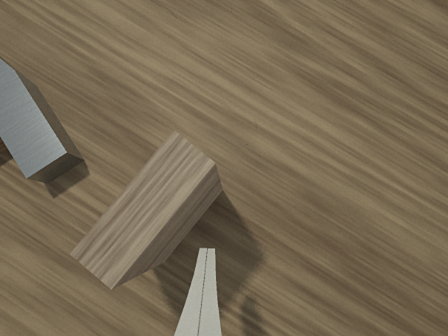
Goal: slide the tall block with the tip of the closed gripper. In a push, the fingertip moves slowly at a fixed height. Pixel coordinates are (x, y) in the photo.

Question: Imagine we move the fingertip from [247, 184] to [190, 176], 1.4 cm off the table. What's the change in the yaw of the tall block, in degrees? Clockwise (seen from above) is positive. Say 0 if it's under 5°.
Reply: -23
